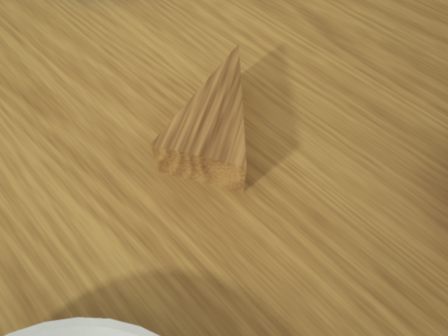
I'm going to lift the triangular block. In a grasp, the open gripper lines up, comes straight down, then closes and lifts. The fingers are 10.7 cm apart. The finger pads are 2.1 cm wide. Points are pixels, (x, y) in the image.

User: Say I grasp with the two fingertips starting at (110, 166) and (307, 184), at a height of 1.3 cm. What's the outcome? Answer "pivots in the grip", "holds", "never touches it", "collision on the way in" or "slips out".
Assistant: holds
